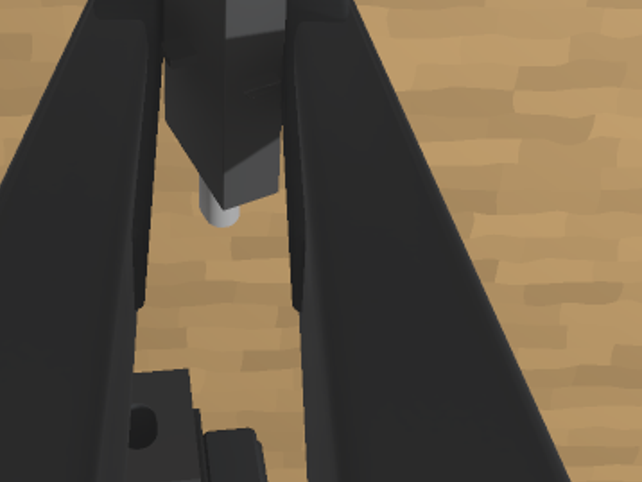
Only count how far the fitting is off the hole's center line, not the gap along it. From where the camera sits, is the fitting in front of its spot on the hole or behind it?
behind
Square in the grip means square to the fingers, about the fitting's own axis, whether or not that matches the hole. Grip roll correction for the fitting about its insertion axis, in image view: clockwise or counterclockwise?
clockwise
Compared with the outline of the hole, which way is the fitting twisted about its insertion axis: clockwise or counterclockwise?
It's twisted counterclockwise.
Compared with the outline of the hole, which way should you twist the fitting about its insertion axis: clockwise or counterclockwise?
Twist it clockwise.
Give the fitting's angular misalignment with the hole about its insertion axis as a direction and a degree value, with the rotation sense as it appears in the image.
anticlockwise 19 deg
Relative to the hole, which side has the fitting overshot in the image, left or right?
Right
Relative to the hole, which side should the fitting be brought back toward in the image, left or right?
Left
